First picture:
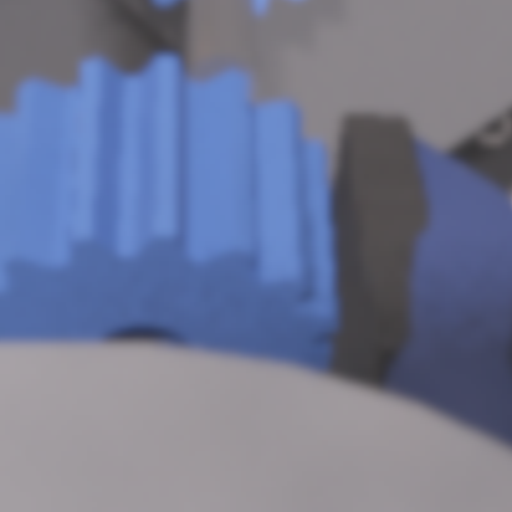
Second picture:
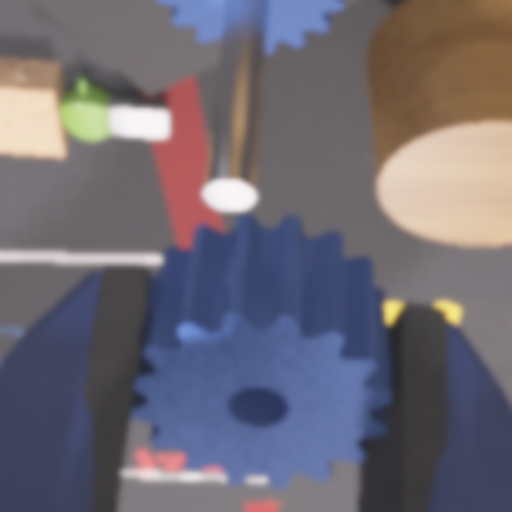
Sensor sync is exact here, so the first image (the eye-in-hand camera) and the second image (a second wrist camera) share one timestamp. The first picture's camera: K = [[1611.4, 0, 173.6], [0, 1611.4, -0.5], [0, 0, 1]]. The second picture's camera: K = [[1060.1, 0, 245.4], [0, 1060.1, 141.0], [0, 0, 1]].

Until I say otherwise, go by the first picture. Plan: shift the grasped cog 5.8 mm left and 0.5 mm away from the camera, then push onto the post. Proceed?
Not yet. That move goes the wrong way. Tilt the grasped cog's rear end 17 degrees toward the camera, pivoting on its leading end. Move the grasped cog 5.8 mm right and 0.5 mm away from the camera. Then push it straight on.
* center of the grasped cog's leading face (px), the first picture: (148, 176)
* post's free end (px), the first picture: (221, 87)
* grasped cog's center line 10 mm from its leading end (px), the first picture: (145, 281)
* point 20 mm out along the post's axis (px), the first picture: (220, 226)
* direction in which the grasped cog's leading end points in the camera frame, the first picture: [0.01, -0.72, 0.69]
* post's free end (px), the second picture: (229, 195)
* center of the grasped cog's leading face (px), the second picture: (266, 303)
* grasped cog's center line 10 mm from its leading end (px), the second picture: (261, 365)
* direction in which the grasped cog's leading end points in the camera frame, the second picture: [0.07, -0.59, 0.81]
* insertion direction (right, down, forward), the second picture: [0.07, -0.80, 0.60]
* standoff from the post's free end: 14.6 mm
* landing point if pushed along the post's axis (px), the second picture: (273, 203)
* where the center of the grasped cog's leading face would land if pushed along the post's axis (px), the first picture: (155, 79)
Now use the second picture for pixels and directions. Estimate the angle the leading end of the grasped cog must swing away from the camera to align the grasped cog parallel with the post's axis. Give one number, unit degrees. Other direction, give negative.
-17
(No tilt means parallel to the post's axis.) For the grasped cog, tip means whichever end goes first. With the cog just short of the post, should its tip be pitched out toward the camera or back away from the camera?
Out toward the camera
